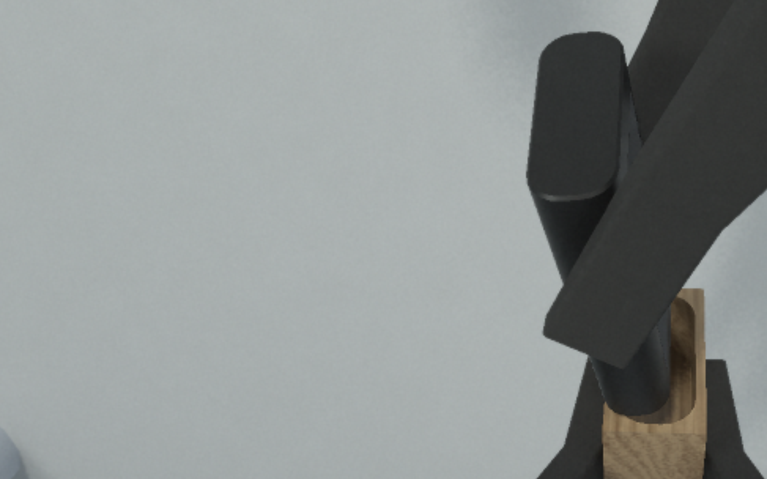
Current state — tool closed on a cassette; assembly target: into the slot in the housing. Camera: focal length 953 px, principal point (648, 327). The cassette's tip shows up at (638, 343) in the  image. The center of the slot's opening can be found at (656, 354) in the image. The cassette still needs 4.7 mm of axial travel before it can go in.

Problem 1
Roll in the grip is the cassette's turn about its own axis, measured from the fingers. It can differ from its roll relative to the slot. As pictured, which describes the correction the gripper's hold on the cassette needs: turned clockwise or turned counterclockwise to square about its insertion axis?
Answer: It needs to be turned counterclockwise.
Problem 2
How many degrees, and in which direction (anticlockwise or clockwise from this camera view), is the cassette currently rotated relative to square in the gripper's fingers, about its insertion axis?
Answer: 2°, clockwise
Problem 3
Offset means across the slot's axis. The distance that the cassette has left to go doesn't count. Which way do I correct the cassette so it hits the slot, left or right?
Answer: right
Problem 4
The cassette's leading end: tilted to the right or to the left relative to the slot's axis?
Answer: Right
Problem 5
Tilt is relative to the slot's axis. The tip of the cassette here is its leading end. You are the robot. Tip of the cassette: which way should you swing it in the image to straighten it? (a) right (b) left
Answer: b
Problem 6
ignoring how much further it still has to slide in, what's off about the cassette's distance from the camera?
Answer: it's too close
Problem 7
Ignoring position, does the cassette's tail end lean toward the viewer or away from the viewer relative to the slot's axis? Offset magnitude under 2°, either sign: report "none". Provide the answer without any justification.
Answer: Toward
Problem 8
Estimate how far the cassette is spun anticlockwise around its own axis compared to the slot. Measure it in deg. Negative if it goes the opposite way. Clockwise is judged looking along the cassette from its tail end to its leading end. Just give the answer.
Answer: 0
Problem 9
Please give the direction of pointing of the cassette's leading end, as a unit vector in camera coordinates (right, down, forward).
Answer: [0.13, 0.53, 0.84]
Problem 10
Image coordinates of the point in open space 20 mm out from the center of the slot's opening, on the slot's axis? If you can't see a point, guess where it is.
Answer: (659, 258)
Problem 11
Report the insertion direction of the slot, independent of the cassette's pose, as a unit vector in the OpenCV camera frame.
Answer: [-0.01, 0.68, 0.73]
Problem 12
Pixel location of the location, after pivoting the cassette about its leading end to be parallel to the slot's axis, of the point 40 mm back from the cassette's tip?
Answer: (640, 115)
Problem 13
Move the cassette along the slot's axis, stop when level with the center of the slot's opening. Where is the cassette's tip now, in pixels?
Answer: (638, 363)
